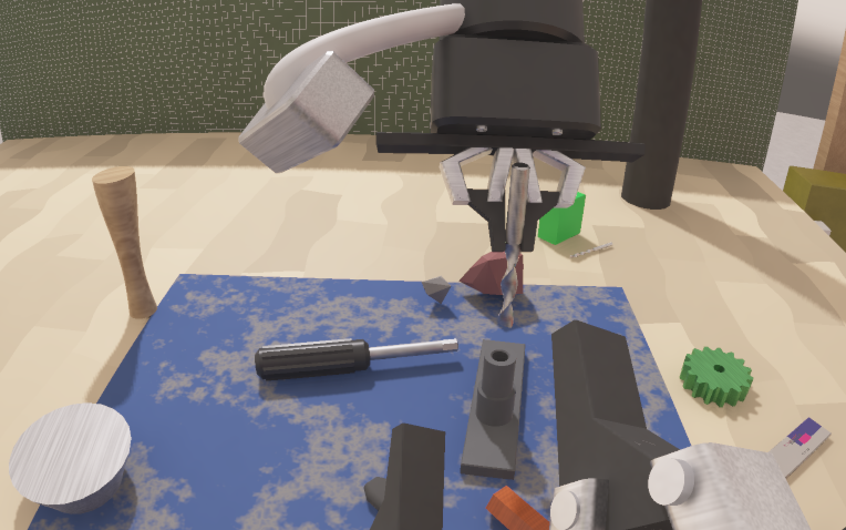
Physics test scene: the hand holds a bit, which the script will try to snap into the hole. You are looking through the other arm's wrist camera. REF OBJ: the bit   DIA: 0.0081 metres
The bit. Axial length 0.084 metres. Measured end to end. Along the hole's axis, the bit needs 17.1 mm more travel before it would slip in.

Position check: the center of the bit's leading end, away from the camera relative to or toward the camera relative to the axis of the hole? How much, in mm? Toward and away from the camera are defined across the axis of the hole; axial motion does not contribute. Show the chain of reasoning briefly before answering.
Bottom at [504, 324], hole at [500, 355]
Gap along the axis ≈ 17.1 mm
Pushed straight in, it lands at [502, 351]
Its miss has a component of 4.4 px away from the camera
Scale that way ≈ 1.19 px/mm
Offset = 4.4 / 1.19 = 3.7 mm
So: 3.7 mm away
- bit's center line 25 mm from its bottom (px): [509, 281]
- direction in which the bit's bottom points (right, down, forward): [-0.07, 0.86, 0.51]
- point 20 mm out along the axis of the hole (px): [503, 323]
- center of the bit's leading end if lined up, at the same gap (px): [503, 328]
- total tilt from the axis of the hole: 0°
